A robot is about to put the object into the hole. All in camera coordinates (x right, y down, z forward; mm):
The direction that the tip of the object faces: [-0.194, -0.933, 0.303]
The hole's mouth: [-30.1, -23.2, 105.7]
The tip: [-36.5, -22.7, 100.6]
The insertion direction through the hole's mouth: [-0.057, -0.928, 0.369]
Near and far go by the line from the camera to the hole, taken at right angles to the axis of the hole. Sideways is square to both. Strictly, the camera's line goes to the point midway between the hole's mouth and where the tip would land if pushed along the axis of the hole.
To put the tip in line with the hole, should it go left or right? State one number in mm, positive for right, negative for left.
7.6
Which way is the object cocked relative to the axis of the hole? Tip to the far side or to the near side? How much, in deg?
1° to the near side
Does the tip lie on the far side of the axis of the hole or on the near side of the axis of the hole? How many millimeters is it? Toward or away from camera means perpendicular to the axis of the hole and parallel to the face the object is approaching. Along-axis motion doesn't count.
2.2 mm to the near side
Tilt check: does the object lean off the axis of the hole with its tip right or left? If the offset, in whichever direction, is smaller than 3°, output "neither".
Left
